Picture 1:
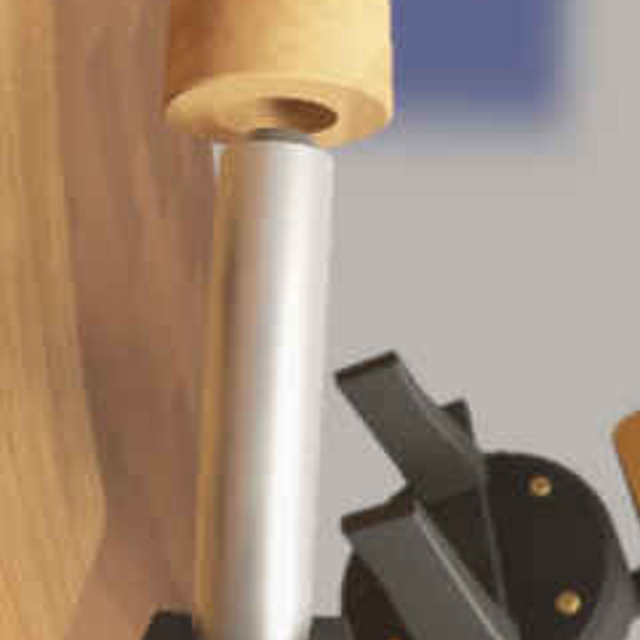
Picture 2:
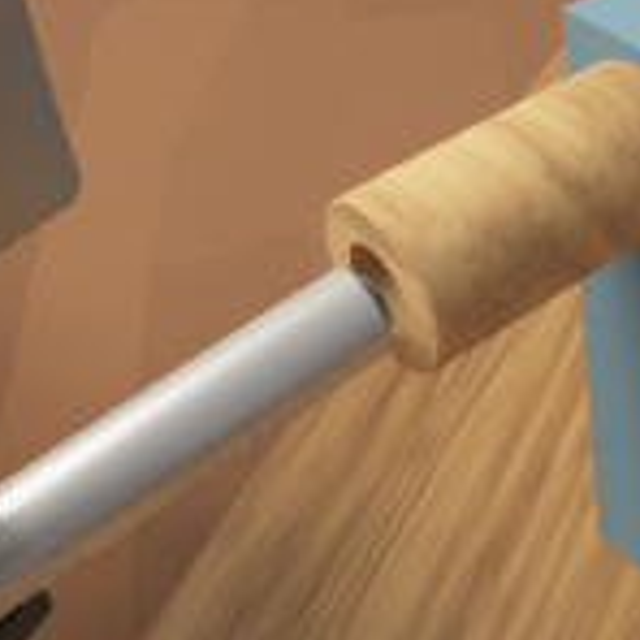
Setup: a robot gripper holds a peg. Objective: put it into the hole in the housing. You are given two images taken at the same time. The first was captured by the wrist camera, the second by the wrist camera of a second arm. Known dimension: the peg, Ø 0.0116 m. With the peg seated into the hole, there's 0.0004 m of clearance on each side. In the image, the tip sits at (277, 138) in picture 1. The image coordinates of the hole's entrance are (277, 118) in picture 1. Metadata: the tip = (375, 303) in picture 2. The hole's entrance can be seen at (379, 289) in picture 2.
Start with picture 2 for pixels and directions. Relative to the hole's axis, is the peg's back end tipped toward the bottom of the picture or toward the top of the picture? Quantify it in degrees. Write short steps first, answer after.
Tip at (375, 303)
30 mm back along its center line: (158, 444)
If it were straight, that would be at (153, 434)
The difference has a component of 12.1 px toward the bottom of the picture
At about 9.29 px/mm, that's 12.1 / 9.29 = 1.3 mm
Its back end leans asin(1.3 / 30) = 2° that way, so its tip points toward the top of the picture
=> 2° down
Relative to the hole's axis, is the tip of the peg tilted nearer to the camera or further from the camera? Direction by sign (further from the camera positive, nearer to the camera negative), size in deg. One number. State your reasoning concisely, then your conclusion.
If it were straight, the peg would be seen about 70° from end-on
It's seen about 72° from end-on
Its back end leans 72 - 70 = 2° further from the camera, so its tip points nearer to the camera
=> -2
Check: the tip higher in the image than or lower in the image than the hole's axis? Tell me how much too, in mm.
1.1 mm lower
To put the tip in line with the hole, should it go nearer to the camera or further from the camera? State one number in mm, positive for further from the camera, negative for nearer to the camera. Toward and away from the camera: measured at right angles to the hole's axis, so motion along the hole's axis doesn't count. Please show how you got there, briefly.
Picture 2: tip at (375, 303), hole at (379, 289)
Picture 1: tip at (277, 138), hole at (277, 118)
Let g be the gap along the axis, d the offset away from picture 2's camera, and s the offset downward in picture 2
s ≈ 1.1 mm
In picture 2 it looks 1.2 mm out along the axis: 0.94 g + 0.34 d = 1.2
In picture 1 it looks 0.1 mm across the axis (right is positive): -0.74 d - 0.68 s = 0.1
Solving: g = 1.7 mm, d = -1.1 mm
=> 1.1
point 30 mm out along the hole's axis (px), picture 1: (274, 420)
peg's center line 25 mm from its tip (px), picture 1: (262, 385)
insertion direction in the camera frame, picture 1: [0.00, -0.99, 0.17]
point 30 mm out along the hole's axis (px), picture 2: (159, 418)
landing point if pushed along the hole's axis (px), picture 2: (387, 296)
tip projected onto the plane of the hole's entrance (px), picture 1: (277, 123)
